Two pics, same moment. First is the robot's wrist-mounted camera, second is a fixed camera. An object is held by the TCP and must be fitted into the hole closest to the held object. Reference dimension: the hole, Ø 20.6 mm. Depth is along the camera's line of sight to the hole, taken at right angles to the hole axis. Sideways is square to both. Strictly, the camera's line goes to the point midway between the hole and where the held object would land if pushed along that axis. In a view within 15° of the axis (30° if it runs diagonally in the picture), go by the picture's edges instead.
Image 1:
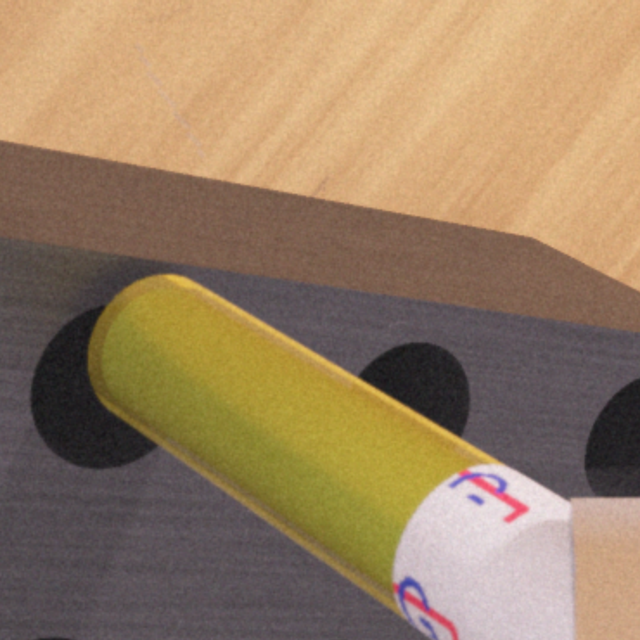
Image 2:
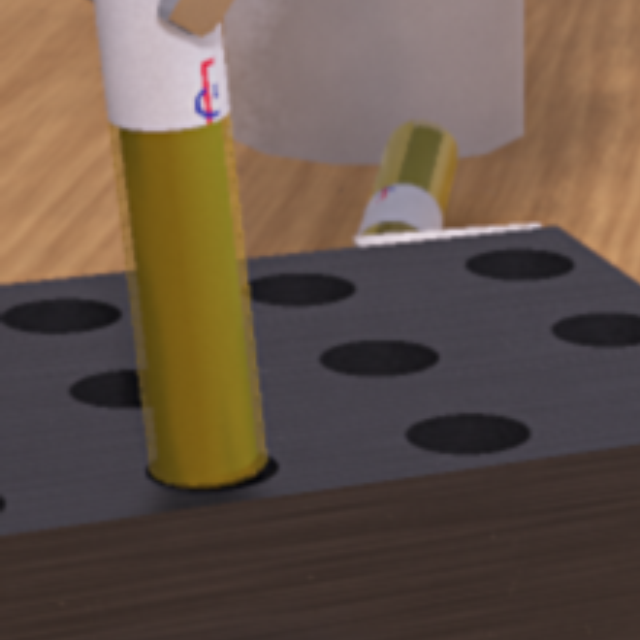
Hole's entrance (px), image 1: (112,387)
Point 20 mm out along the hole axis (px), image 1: (192,451)
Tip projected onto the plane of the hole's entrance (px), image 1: (142,339)
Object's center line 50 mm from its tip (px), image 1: (410,513)
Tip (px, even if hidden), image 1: (151,346)
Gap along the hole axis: 2.4 mm
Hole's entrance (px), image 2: (212,469)
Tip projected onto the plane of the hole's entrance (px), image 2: (209,483)
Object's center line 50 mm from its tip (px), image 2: (175,170)
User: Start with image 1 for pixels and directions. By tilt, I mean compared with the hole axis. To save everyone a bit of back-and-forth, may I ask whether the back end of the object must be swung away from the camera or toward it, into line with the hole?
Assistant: Toward
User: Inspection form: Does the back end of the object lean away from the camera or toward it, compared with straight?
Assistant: The back end leans 3° away from the camera.
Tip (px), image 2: (209,469)
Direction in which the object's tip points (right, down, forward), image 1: [-0.62, -0.44, 0.65]
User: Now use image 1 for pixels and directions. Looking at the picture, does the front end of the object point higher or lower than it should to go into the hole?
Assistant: lower
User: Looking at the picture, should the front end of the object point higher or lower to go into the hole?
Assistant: higher
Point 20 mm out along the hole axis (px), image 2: (207,351)
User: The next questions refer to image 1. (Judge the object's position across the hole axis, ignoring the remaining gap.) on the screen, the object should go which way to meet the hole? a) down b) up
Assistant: a
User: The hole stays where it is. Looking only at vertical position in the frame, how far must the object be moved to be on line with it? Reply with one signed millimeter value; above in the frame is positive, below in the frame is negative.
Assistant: -6.6 mm
